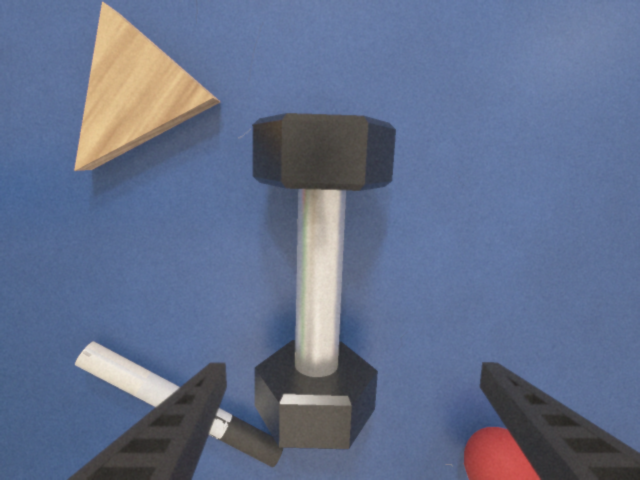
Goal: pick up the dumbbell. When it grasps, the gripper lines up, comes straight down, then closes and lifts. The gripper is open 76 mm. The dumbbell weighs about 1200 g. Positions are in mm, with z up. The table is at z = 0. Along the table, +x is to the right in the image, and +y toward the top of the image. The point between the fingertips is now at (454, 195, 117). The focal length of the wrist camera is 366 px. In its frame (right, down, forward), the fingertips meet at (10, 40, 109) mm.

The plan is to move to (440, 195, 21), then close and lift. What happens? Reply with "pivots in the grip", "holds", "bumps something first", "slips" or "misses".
holds
